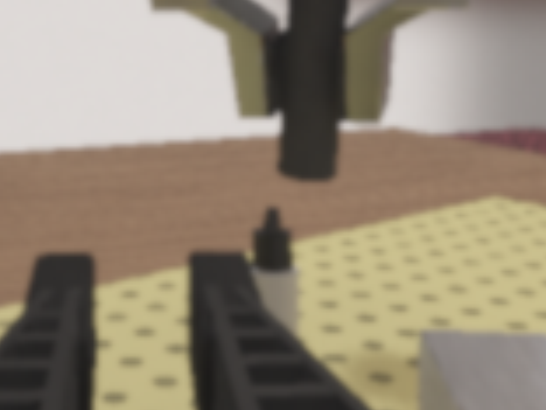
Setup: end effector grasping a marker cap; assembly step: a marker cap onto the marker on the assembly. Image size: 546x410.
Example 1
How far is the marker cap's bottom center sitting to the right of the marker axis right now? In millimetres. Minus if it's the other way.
10

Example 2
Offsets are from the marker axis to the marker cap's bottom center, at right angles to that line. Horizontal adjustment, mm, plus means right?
-10 mm

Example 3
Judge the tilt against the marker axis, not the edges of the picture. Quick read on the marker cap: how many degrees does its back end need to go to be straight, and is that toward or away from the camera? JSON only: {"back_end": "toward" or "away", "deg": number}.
{"back_end": "away", "deg": 7}

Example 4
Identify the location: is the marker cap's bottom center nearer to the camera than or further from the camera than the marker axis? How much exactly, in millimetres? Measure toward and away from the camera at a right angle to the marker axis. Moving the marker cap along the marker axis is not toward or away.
Unclear from this view: probably between 16 mm nearer and 3 mm further. I'd look again from closer, or from another side.
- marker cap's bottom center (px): [306, 173]
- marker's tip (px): [272, 207]
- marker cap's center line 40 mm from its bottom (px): [315, 36]
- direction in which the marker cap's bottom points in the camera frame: [-0.02, 0.98, 0.22]
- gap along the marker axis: 10 mm
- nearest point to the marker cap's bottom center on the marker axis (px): [272, 172]
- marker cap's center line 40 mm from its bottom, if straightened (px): [307, 34]
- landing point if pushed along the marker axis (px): [306, 208]
